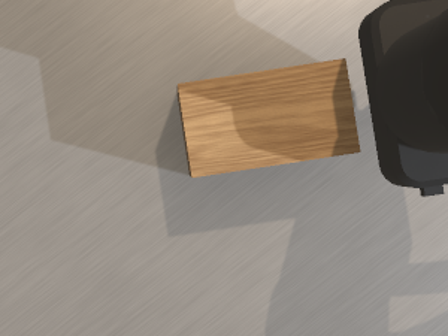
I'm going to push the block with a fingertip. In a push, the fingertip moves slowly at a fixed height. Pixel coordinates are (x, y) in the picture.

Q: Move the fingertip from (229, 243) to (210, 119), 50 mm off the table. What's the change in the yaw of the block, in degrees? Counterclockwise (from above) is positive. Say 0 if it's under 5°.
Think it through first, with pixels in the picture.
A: In the picture, it goes mostly up.
The center of mass is at (262, 120). Projected to the push's height, it's at (267, 118).
The push's line passes left of the center of mass.
Pushing up, left of the center of mass, turns it clockwise.
Answer: -36
